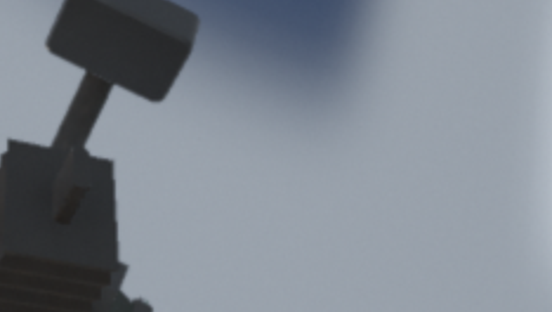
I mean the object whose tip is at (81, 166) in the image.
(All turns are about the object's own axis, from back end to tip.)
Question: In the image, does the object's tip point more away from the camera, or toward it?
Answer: toward

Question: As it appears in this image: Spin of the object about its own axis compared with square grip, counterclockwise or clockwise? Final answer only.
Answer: counterclockwise
